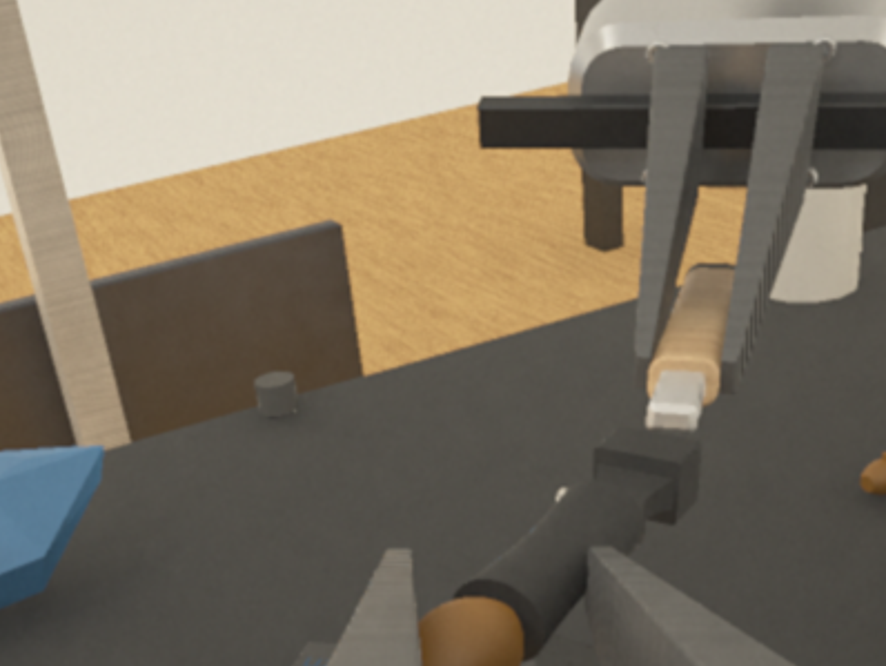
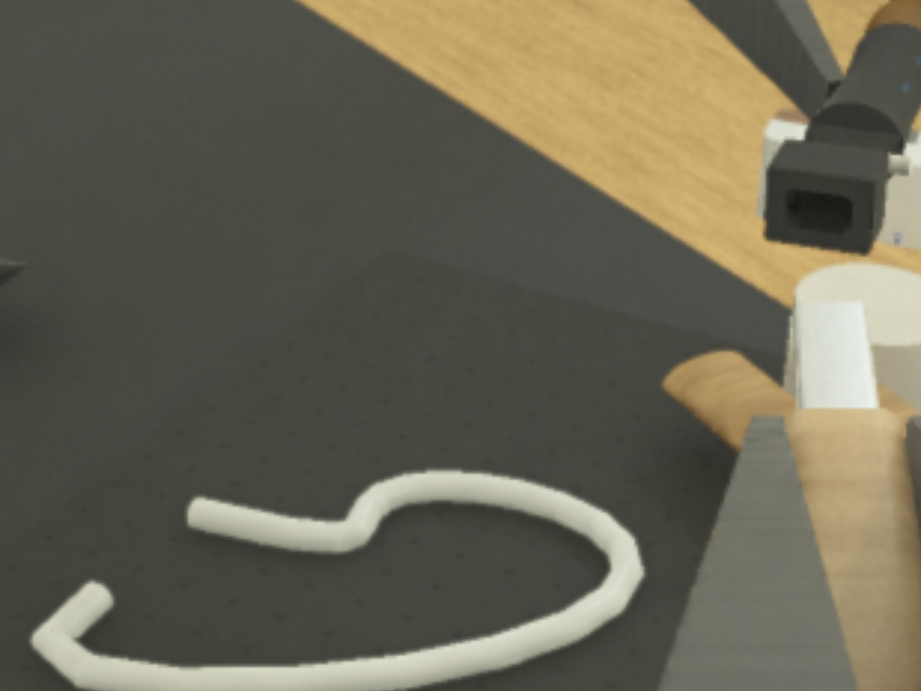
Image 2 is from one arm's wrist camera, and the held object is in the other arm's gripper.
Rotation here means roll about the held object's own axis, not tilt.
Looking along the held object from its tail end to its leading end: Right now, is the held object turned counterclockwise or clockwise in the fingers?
Counterclockwise
